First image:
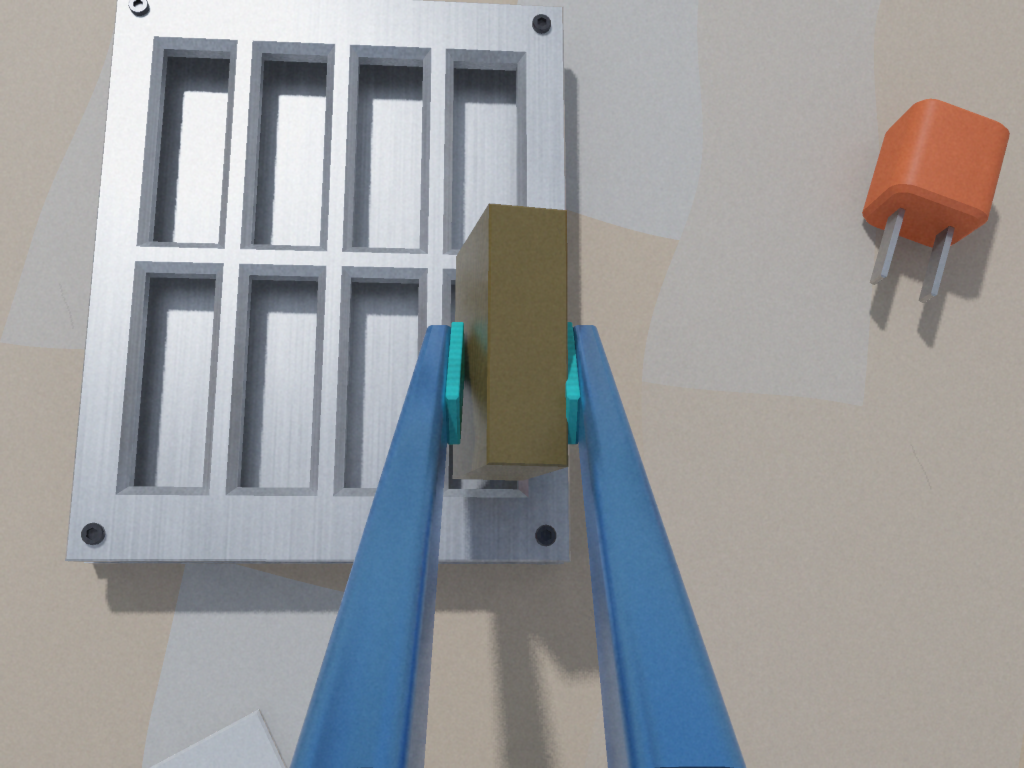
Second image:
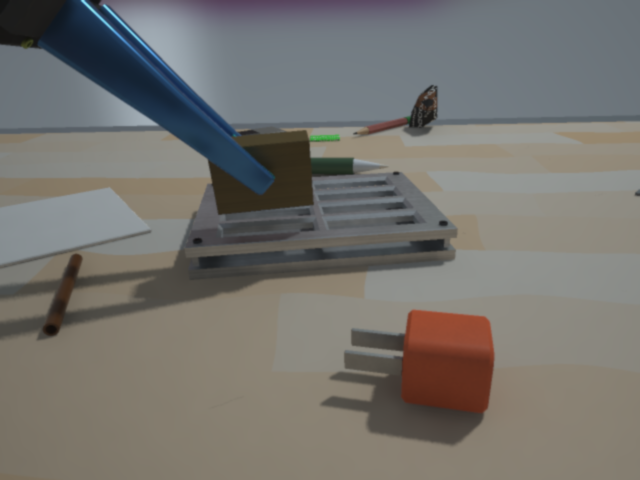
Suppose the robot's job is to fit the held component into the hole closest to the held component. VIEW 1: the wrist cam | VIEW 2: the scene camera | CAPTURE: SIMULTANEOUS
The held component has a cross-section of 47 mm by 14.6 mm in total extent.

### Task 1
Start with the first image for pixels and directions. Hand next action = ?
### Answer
Tilt the held component's rear end 9° left and 2° toward the top of the picture, pivoting on its bottom. Then slide it straight in.
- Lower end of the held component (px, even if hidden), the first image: x=488, y=367
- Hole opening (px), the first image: x=484, y=380
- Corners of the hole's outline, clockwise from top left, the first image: x=451, y=277, x=518, y=278, x=519, y=488, x=448, y=487
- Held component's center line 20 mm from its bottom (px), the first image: x=510, y=348
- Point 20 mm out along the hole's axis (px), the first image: x=489, y=359
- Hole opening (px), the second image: x=267, y=226
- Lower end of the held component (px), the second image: x=266, y=203
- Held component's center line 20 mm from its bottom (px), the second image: x=261, y=166
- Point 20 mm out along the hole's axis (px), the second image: x=264, y=189
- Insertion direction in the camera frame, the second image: [0.03, 0.91, 0.40]
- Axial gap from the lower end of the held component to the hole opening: 13 mm
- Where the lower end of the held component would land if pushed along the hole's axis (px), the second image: x=268, y=227
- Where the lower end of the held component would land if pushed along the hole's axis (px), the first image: x=485, y=380
